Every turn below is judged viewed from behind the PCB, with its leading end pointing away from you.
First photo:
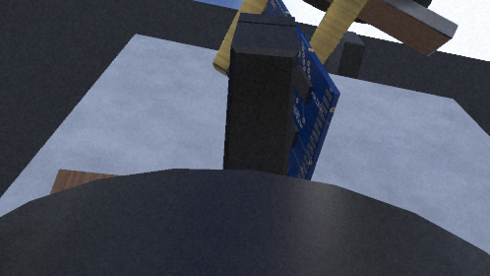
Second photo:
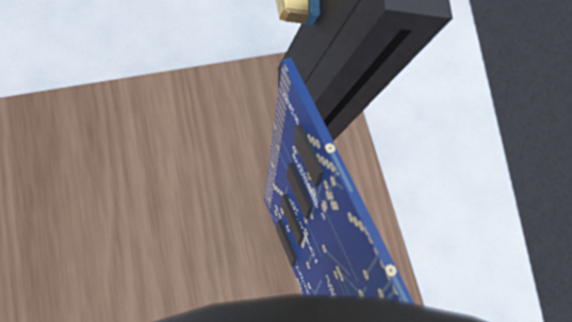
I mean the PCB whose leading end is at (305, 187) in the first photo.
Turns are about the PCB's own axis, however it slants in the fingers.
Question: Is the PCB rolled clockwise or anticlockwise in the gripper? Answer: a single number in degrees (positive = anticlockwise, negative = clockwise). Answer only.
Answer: -14

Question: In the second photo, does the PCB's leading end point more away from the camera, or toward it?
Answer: away

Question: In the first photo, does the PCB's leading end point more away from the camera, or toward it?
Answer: toward
